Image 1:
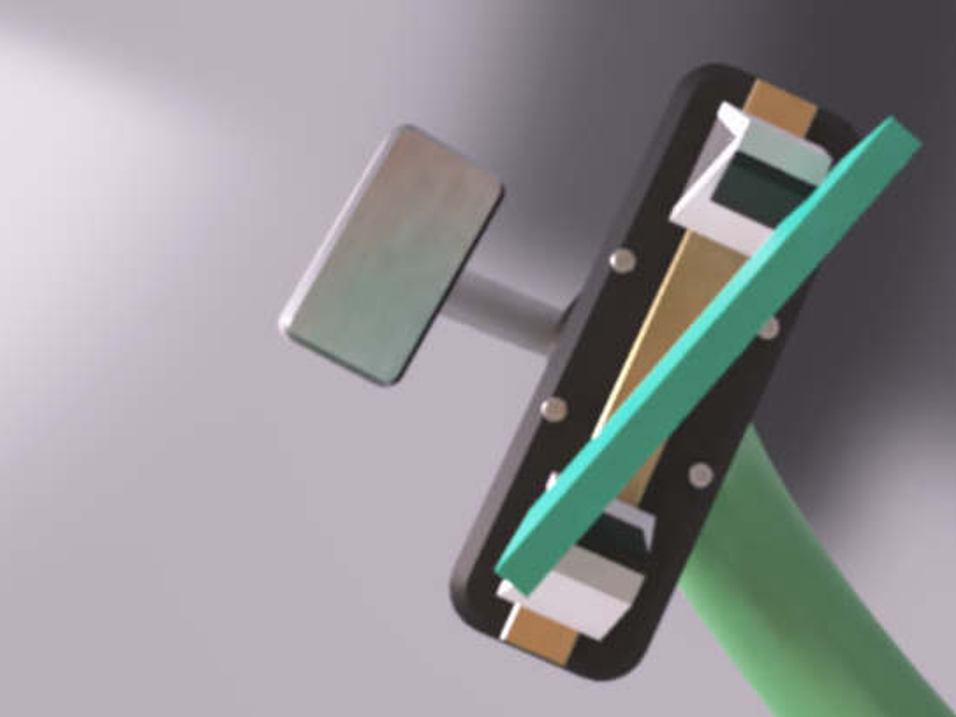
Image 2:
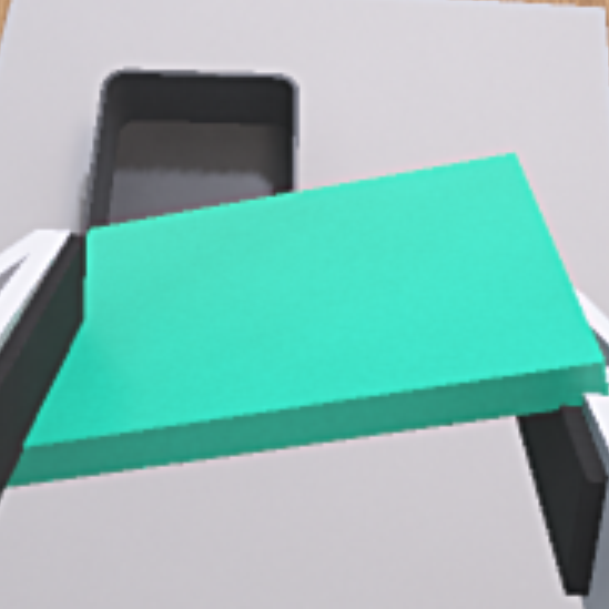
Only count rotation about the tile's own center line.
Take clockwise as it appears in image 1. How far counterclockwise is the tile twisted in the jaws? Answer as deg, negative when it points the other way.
-17

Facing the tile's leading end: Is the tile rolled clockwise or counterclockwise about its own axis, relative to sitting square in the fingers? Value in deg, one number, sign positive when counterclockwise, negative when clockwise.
-17

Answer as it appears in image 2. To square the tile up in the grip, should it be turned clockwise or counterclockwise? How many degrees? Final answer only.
Clockwise, 17°
